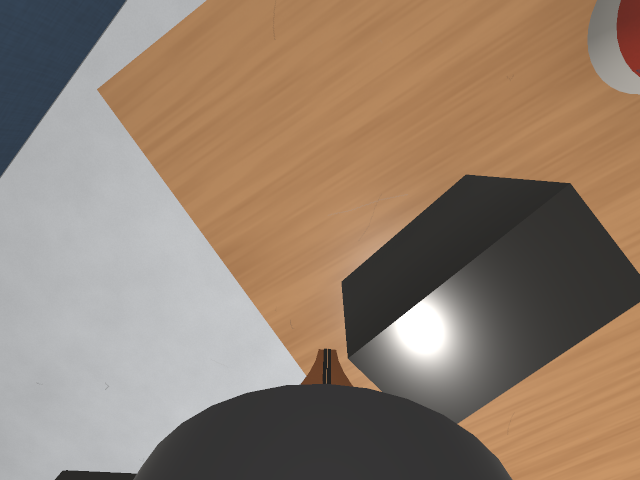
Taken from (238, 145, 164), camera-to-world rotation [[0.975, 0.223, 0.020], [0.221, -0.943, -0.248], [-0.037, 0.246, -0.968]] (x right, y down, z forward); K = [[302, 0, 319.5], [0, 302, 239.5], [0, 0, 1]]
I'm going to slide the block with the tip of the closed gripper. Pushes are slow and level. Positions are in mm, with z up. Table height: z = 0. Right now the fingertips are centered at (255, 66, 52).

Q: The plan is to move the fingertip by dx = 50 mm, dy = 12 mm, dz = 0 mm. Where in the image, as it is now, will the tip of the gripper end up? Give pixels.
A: (449, 359)

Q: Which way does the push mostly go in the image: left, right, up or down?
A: right

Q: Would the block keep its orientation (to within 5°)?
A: No

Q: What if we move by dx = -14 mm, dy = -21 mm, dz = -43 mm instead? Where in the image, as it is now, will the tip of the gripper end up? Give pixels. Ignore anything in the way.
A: (297, 336)

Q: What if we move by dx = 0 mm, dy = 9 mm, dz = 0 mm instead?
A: (332, 338)

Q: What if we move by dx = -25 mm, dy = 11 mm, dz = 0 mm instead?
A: (274, 322)

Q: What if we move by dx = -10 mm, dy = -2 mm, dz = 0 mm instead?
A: (302, 356)

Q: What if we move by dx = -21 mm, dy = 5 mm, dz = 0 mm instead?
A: (281, 336)

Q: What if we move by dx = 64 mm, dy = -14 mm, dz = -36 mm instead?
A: (434, 363)

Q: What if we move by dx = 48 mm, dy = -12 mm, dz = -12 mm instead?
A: (418, 385)
